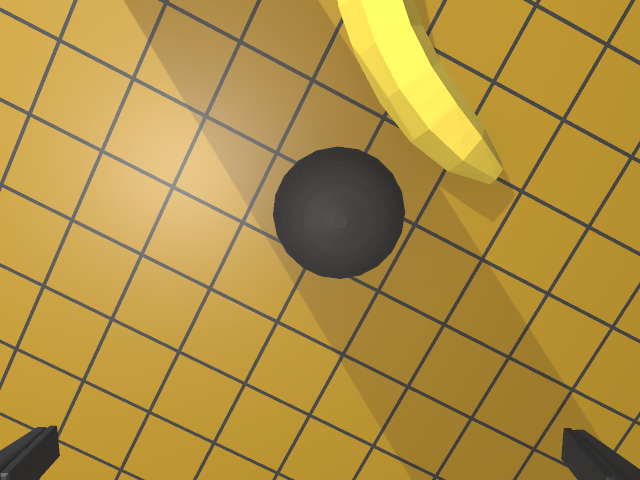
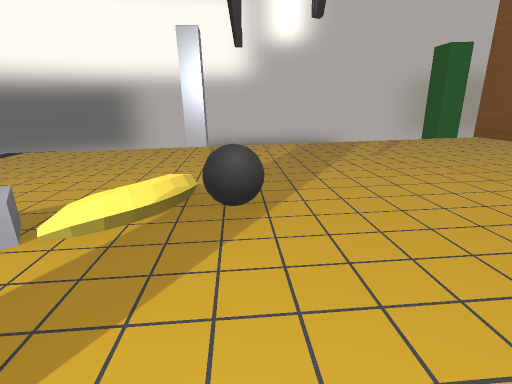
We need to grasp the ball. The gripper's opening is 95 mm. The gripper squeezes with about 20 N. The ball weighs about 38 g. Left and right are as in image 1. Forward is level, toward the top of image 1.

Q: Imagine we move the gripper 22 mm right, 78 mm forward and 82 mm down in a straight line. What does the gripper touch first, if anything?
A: Nothing
